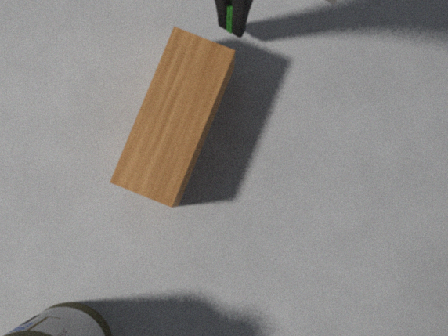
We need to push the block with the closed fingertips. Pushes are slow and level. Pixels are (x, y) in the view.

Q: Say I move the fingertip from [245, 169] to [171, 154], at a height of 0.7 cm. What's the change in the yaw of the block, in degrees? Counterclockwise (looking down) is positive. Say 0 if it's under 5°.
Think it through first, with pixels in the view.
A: In the view, it goes mostly left.
The center of mass is at [176, 121].
The push's line passes below the center of mass.
Pushing left, below the center of mass, turns it clockwise.
Answer: -25
